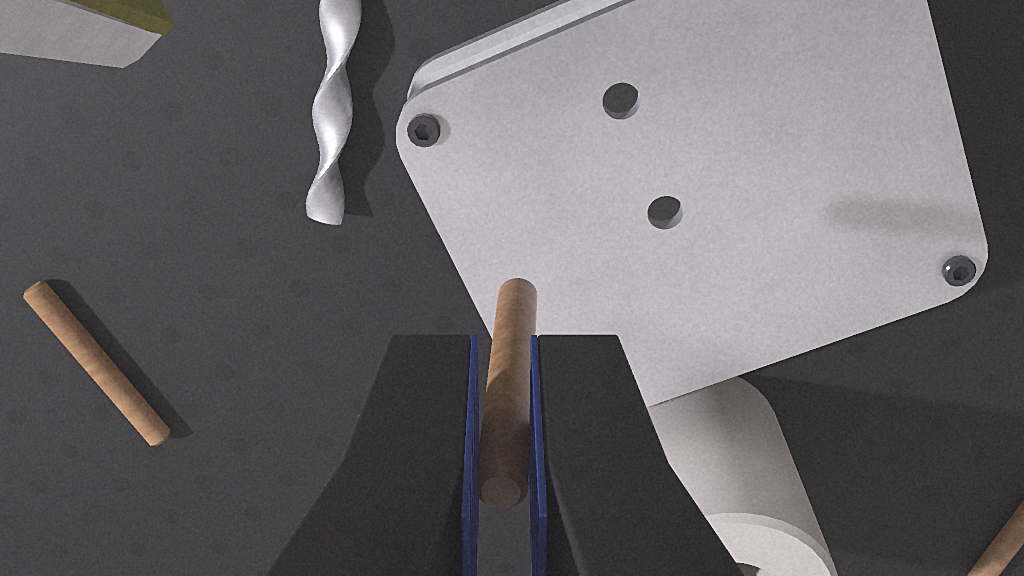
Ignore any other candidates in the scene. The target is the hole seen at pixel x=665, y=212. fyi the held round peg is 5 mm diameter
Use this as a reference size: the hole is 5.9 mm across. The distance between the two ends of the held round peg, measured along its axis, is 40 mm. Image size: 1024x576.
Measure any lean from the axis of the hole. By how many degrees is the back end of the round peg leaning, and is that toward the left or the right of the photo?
2°, toward the left.
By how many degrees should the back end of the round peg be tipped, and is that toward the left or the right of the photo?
2°, toward the right.
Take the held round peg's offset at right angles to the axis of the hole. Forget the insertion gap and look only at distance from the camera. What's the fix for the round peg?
Move it away from the camera.
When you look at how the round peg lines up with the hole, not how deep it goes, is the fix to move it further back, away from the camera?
Yes
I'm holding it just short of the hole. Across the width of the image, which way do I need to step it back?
To the right.
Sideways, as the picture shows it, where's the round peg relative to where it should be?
Too far left
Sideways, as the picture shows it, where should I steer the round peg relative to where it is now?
Further right
